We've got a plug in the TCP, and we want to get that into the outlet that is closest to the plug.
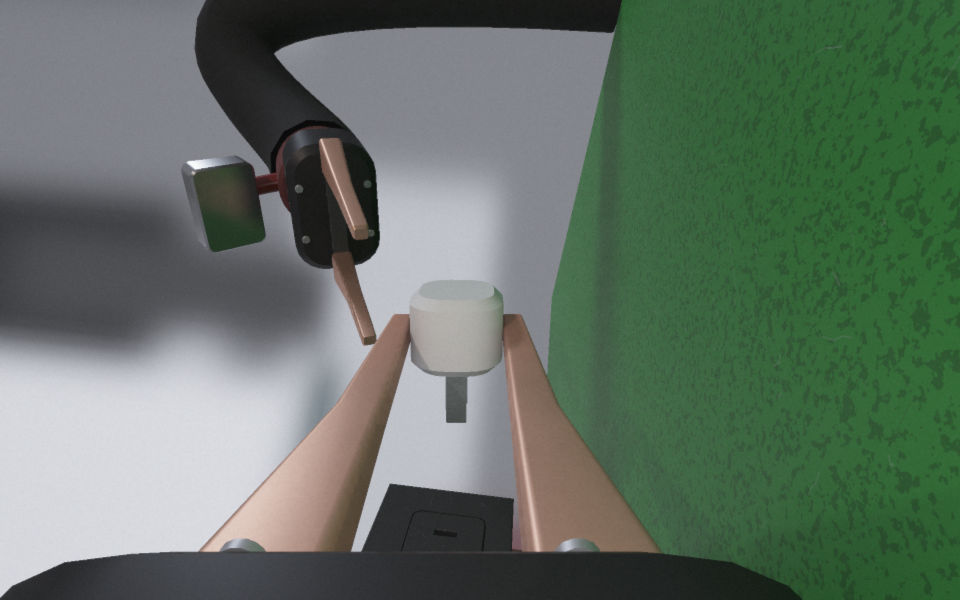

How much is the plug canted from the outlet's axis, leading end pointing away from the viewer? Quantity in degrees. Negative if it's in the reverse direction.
0

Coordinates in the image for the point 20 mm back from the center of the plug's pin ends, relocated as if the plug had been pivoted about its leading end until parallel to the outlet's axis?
x=461, y=354

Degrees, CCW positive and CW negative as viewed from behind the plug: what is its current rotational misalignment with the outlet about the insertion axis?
5°

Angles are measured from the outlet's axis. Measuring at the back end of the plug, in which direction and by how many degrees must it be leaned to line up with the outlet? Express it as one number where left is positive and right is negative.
-4°

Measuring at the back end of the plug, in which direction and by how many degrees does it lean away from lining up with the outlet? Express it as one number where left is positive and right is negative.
+4°

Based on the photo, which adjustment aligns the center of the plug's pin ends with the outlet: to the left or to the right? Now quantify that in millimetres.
Left, 1 mm

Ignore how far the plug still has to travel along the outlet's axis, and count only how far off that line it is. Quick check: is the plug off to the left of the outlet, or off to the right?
It's off to the right.

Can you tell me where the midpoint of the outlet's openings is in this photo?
x=443, y=546

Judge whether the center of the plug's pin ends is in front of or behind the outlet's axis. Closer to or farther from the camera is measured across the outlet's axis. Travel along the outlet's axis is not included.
Behind

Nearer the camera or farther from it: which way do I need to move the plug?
Nearer the camera.

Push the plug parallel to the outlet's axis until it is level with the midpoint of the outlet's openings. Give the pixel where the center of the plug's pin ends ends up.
x=449, y=522

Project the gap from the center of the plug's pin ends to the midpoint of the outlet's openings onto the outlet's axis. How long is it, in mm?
41 mm

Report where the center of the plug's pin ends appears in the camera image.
x=457, y=412

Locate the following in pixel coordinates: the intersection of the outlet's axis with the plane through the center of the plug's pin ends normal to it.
x=451, y=430

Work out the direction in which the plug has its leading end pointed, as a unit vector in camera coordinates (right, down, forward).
[-0.01, 0.96, 0.26]

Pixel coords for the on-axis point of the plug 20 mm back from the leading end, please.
x=457, y=354
